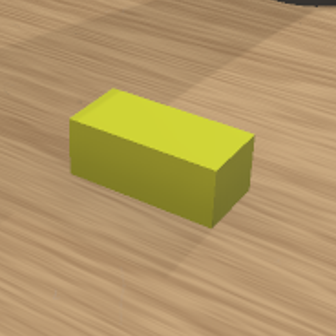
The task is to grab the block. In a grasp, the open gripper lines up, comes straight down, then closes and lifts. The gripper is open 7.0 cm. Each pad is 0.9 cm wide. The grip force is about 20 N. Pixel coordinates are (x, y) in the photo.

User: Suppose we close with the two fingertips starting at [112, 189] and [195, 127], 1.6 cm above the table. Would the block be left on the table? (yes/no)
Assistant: no
